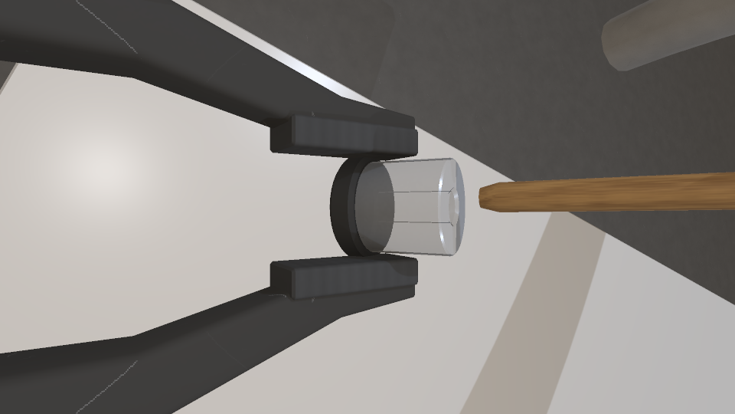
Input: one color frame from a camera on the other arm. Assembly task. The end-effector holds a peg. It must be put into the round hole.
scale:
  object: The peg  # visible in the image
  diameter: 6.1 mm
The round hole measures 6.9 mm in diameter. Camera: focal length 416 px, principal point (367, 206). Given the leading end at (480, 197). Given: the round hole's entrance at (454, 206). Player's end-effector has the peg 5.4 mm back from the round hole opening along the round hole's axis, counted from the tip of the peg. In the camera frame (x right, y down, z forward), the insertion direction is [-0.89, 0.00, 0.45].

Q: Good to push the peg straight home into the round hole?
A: Not yet. Move the peg 1.9 mm down in the image and 0.8 mm towards the camera. Then guide it straight in.
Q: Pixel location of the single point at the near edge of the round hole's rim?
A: (449, 207)
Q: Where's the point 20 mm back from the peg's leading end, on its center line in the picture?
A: (590, 194)
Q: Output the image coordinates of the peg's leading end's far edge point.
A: (483, 197)
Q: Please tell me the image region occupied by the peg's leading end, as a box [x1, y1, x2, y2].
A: [478, 187, 483, 207]
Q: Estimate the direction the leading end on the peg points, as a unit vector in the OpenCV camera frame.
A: [-0.88, 0.02, 0.47]
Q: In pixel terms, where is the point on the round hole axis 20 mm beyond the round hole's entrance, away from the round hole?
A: (558, 206)
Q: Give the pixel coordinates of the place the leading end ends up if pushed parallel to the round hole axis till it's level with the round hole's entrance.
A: (455, 198)
